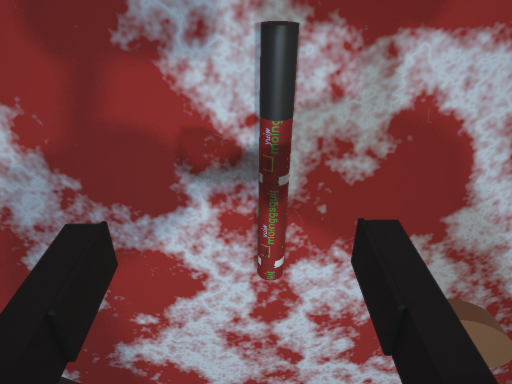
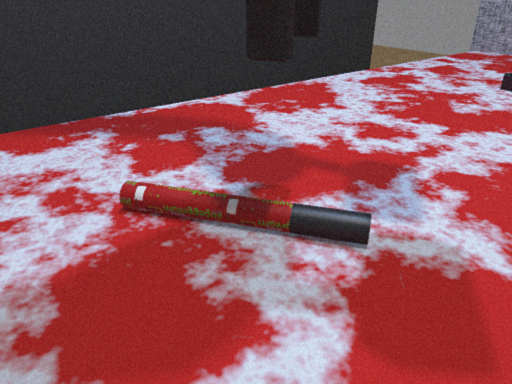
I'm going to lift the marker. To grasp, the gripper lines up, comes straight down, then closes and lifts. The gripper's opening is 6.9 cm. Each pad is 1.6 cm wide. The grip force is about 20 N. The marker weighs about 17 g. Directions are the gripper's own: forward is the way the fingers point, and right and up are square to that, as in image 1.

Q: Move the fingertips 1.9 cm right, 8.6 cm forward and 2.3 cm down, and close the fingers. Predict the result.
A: It's held firmly, and lifts cleanly.

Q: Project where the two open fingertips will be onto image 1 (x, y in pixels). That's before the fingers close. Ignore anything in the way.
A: (210, 173) and (341, 171)

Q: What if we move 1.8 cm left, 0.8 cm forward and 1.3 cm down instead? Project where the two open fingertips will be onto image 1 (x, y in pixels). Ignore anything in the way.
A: (72, 260) and (286, 257)

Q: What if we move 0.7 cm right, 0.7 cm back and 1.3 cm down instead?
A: (137, 294) and (376, 290)

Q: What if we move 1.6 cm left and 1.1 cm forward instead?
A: (72, 222) and (294, 219)

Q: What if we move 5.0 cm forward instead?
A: (152, 164) and (323, 162)

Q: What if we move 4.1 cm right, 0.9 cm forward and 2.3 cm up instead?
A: (255, 156) and (501, 153)

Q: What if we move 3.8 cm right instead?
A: (247, 241) and (484, 238)

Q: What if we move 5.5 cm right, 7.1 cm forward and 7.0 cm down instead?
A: (278, 258) and (402, 256)
